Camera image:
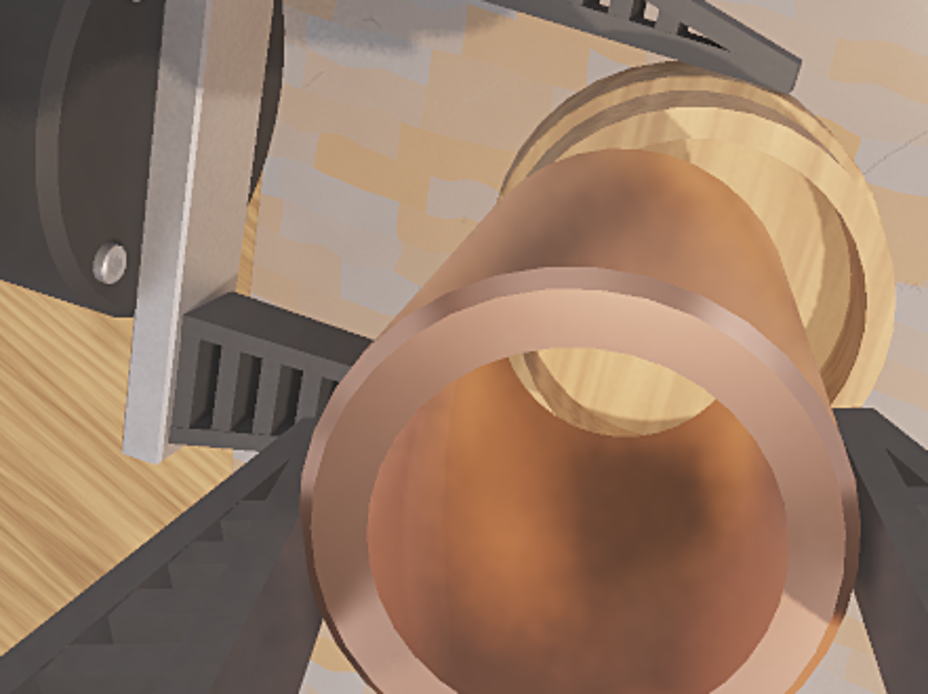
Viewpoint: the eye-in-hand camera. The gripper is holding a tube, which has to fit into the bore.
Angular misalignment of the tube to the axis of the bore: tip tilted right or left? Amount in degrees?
right, 3°

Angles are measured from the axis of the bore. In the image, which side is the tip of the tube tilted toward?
Right

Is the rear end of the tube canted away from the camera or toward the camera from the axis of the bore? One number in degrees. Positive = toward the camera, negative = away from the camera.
5

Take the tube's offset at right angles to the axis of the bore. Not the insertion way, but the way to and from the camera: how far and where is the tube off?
4.8 mm too close to the camera

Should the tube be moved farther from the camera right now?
Yes

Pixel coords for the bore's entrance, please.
(693, 316)

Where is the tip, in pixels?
(623, 319)

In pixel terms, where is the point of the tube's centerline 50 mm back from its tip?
(586, 509)

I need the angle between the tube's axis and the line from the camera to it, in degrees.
15°

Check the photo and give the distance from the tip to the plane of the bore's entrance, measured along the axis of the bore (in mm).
11.8 mm

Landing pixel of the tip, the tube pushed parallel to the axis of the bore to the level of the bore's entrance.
(621, 285)

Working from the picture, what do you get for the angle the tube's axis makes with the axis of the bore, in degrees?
6°
